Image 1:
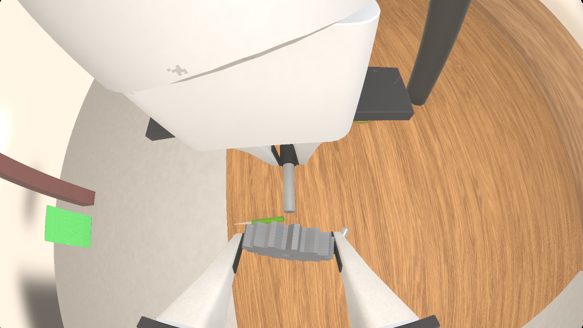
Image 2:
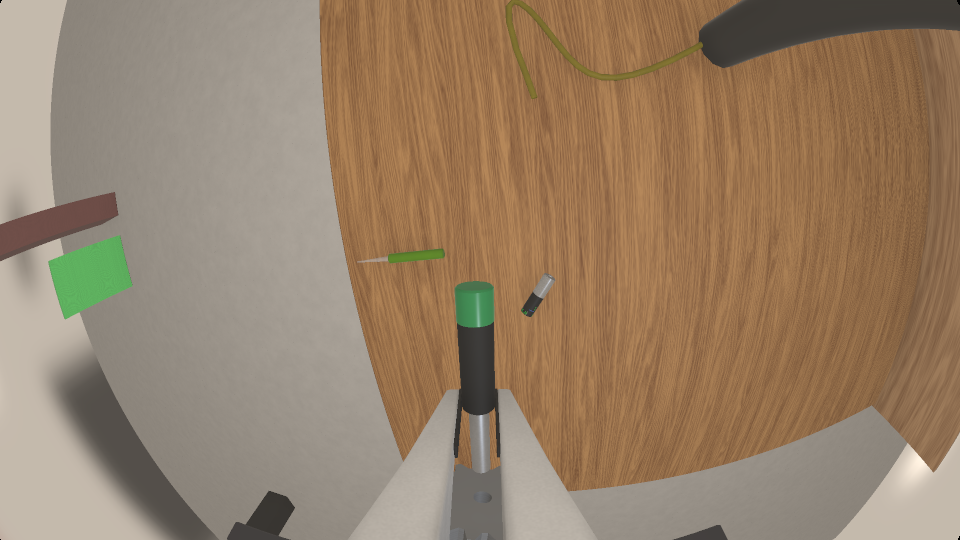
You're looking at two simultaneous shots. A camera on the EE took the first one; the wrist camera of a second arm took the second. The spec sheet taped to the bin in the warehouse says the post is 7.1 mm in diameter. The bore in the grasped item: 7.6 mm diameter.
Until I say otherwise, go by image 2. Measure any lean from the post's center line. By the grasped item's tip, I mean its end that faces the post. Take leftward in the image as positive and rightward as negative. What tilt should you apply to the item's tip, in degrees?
7°

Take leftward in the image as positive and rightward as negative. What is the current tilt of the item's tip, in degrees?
-7°

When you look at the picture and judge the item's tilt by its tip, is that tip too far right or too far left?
The tip is too far right.

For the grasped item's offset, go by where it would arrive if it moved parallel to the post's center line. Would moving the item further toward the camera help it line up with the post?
No

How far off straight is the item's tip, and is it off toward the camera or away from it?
9°, away from the camera
